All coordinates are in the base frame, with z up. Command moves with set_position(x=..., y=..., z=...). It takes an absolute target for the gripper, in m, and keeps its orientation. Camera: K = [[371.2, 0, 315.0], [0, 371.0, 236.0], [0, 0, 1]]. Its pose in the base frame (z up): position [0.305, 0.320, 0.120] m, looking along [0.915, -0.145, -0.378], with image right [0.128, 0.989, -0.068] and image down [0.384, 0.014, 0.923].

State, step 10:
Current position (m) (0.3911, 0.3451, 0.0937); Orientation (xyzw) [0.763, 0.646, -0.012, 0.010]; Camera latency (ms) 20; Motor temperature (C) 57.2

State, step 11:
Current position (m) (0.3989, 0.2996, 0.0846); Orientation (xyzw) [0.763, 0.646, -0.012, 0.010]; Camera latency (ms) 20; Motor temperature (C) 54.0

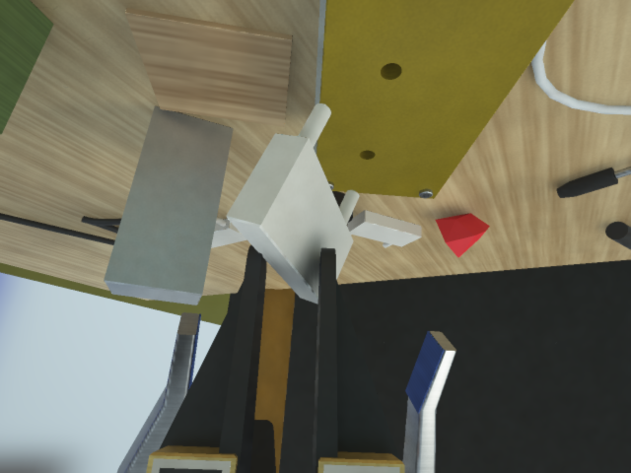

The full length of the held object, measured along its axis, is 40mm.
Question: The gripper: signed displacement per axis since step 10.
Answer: (0.0078, -0.0455, -0.0091)
